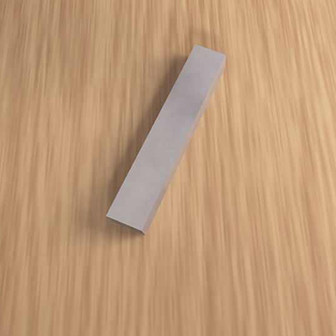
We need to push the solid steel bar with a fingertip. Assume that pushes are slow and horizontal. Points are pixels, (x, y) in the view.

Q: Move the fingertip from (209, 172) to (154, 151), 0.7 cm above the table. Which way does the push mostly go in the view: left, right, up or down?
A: left

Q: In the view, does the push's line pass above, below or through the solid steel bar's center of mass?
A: Below it

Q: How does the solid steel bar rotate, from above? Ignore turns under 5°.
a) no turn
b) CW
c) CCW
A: b
